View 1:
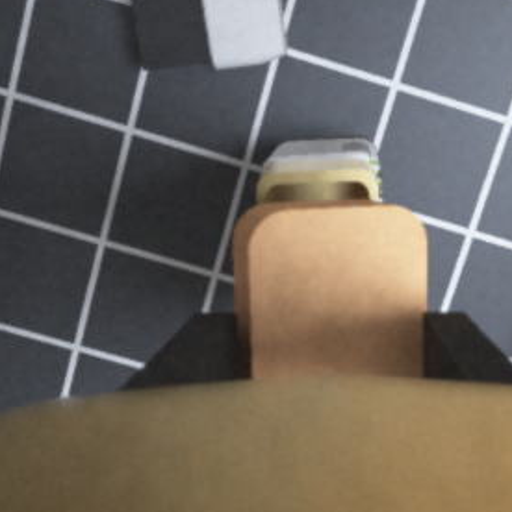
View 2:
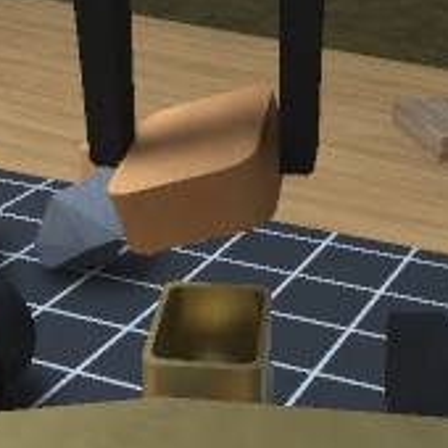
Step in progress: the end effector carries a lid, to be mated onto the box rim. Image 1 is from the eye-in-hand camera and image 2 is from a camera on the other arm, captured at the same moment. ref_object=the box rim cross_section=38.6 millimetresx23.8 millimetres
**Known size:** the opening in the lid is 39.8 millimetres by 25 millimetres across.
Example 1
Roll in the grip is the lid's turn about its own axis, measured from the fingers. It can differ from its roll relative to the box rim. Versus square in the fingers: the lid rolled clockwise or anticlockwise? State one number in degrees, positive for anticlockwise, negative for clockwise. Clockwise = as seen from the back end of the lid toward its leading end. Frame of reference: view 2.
1

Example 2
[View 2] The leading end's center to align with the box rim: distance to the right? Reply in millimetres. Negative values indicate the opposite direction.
-0.2

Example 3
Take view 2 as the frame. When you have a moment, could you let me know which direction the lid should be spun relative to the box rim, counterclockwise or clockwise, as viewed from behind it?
Counterclockwise

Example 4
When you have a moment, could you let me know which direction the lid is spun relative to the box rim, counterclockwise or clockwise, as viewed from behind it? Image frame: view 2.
Clockwise

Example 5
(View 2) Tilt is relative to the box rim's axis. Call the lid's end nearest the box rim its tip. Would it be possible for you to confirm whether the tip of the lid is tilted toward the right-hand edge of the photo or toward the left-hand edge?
It is tilted toward the right-hand edge.

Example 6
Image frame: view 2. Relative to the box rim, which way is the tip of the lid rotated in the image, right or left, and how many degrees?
Right, 19 degrees

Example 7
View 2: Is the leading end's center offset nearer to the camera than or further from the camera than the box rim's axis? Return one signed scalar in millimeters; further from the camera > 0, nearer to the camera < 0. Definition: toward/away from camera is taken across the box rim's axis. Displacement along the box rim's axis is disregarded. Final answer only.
4.6

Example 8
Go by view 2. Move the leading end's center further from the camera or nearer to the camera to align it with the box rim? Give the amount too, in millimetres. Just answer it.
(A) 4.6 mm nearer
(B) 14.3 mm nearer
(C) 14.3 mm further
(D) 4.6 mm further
A

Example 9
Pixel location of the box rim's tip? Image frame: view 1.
(321, 266)

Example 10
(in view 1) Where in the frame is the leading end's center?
(319, 327)

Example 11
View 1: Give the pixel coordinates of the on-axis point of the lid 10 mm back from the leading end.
(336, 340)

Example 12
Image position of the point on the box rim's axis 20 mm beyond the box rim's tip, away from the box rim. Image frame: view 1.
(317, 292)

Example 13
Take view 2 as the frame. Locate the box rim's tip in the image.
(210, 322)

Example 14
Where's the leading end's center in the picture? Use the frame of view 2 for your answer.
(214, 194)

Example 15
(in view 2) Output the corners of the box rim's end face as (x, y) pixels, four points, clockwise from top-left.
(165, 280), (272, 286), (262, 371), (139, 363)

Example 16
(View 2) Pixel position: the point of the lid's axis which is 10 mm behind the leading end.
(198, 149)

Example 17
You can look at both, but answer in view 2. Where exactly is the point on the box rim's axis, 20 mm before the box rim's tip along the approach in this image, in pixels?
(212, 232)

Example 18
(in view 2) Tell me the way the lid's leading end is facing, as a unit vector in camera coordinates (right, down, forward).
[0.31, 0.86, 0.41]

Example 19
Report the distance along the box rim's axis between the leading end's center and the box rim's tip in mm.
26.6 mm

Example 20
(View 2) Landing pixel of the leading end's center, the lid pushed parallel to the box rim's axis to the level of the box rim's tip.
(211, 312)

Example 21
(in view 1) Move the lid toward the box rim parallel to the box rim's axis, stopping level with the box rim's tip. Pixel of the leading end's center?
(324, 287)

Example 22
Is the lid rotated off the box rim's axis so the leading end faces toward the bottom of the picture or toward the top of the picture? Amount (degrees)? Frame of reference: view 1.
4 degrees down

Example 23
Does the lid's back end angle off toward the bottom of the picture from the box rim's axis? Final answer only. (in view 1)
no
